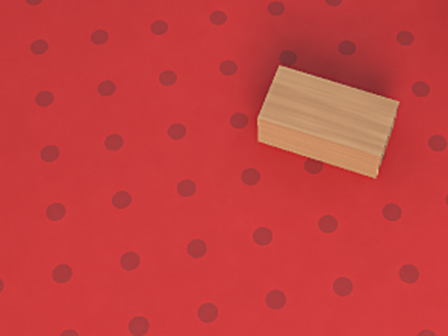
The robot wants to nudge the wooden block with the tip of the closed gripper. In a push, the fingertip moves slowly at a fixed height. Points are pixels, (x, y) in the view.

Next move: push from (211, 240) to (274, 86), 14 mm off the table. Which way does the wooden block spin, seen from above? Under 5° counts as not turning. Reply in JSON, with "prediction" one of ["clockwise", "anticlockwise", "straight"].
{"prediction": "clockwise"}

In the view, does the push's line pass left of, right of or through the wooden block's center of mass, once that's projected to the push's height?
Left of it

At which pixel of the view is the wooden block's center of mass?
(327, 121)

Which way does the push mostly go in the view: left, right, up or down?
up
